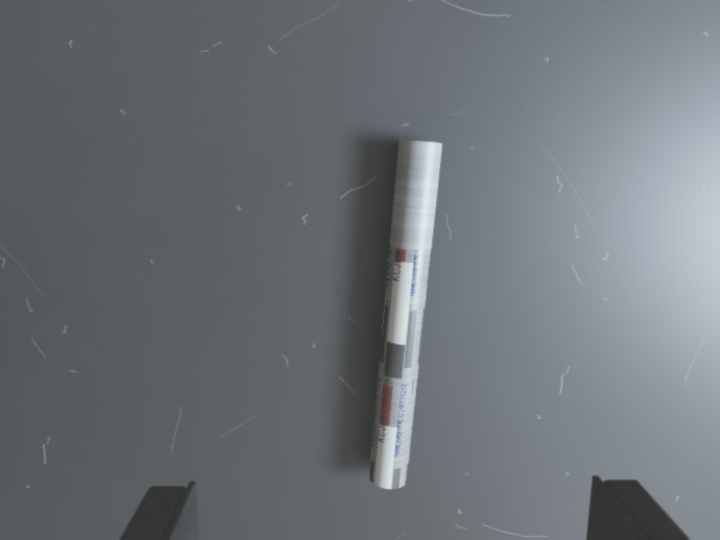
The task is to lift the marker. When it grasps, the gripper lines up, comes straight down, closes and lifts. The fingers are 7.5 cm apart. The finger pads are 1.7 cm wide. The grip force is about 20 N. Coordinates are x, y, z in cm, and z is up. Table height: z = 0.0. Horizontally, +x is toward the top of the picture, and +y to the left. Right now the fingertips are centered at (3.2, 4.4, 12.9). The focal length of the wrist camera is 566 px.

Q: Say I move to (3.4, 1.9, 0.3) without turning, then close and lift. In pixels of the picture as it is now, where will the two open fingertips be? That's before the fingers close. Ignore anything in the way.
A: (334, 318) and (517, 317)

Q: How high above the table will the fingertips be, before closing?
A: 0.3 cm

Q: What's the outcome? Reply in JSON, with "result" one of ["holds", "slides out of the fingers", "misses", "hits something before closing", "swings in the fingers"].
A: {"result": "holds"}

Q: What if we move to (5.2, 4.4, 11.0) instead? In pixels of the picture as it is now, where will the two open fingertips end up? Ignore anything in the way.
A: (215, 384) and (558, 381)
